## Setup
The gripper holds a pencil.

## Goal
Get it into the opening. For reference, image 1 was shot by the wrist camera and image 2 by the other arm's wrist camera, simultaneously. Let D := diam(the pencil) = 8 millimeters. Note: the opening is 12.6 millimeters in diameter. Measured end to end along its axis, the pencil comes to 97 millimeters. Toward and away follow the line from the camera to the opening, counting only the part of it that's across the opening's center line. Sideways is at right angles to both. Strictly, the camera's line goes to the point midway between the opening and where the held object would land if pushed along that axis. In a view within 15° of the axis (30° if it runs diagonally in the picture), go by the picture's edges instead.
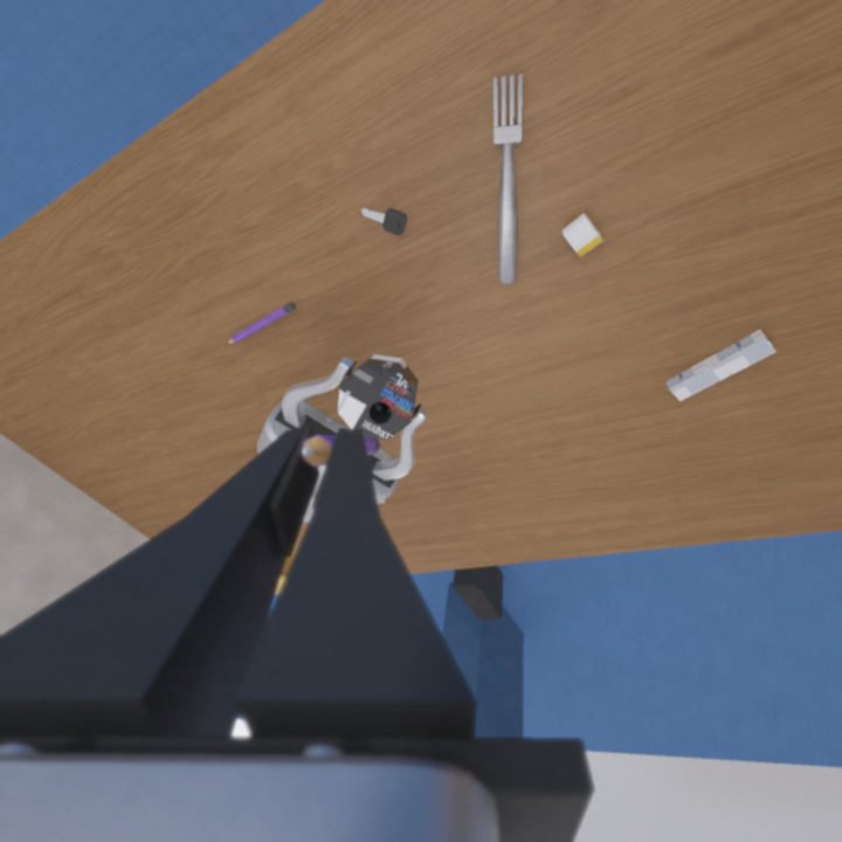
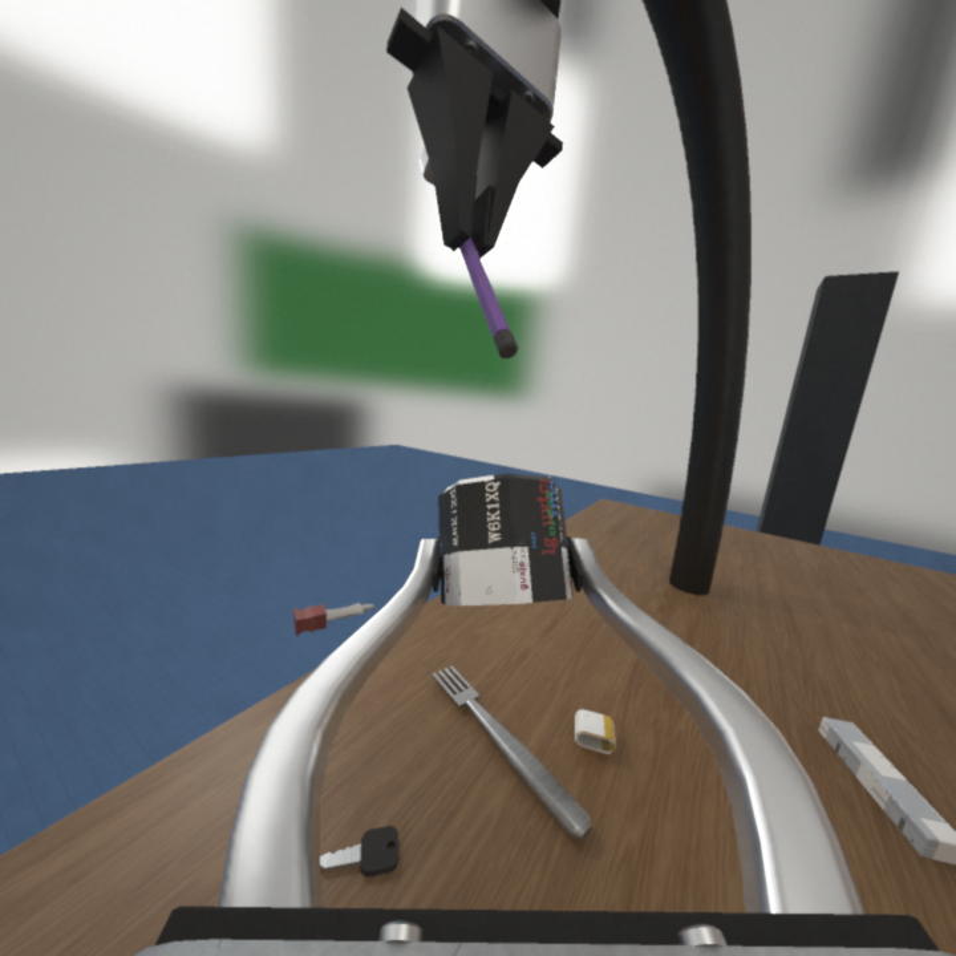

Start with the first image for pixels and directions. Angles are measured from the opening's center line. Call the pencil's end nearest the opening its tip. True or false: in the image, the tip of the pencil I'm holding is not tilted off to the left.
True

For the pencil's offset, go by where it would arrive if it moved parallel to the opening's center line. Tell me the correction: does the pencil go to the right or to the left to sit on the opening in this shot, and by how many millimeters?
To the left, 2.7 millimeters

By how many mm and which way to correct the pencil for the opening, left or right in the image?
2.7 mm left

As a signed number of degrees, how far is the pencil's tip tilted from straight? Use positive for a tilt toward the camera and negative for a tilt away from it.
-17°

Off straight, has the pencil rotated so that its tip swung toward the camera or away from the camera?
Away from the camera

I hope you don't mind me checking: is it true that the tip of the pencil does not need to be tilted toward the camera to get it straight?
No

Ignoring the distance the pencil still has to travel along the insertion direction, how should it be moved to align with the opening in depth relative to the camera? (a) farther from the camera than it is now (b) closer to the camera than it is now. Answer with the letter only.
a
